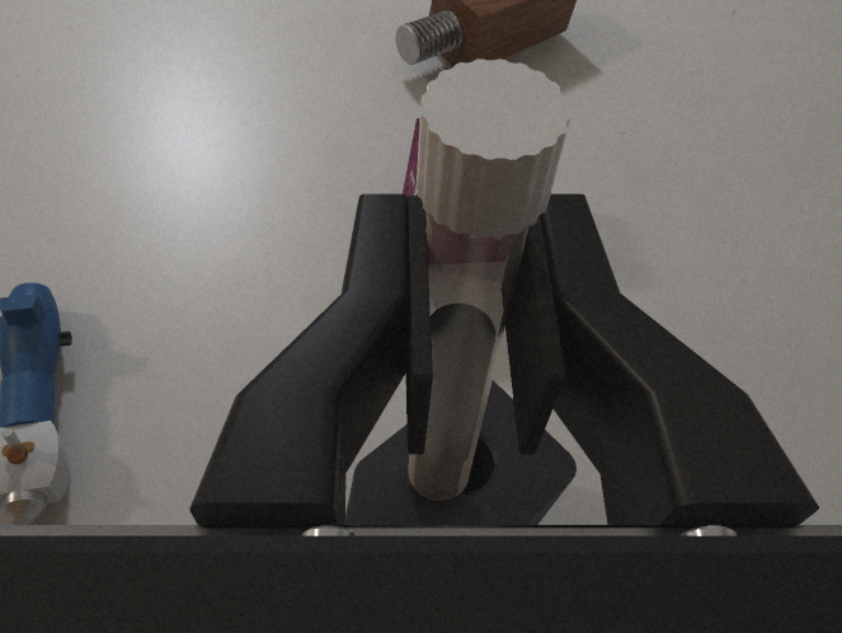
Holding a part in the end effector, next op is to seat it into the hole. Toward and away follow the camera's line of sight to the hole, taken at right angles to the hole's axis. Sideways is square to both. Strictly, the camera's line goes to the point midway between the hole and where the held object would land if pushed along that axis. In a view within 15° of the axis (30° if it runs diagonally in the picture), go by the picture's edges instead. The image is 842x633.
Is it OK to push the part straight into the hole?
No. Tilt the part's tail end 5 degrees right and 3 degrees to the far side, pivoting on its bottom. Shift the part 4 mm right and 6 mm to the far side. Then guide it straight in.
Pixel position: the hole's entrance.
(462, 459)
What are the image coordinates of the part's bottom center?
(438, 473)
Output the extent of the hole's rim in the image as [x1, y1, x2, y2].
[431, 429, 494, 490]
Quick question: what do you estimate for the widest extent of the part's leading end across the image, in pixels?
55
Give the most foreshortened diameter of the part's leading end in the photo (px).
51
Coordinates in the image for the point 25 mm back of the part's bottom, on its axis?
(446, 420)
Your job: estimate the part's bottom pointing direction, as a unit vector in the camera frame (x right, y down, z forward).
[0.00, 0.58, 0.81]
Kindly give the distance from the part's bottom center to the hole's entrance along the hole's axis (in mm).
1
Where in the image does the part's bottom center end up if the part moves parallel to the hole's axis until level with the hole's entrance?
(437, 475)
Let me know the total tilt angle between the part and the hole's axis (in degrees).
6
